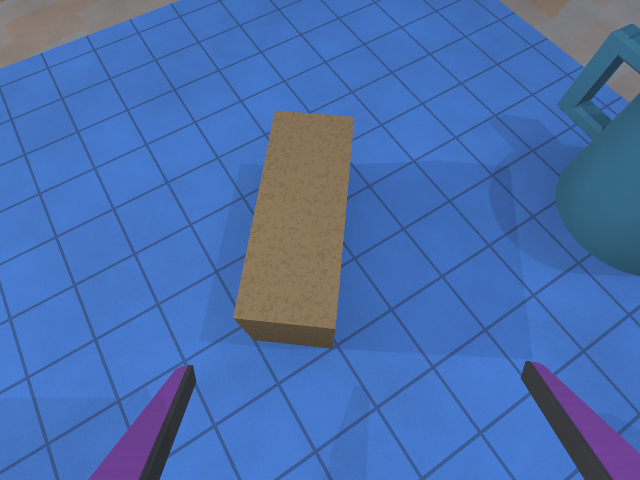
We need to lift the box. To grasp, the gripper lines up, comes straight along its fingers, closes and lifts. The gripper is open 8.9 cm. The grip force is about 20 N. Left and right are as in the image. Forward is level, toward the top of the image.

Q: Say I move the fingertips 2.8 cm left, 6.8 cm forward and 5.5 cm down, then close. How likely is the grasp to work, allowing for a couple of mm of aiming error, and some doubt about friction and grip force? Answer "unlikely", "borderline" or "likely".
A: likely
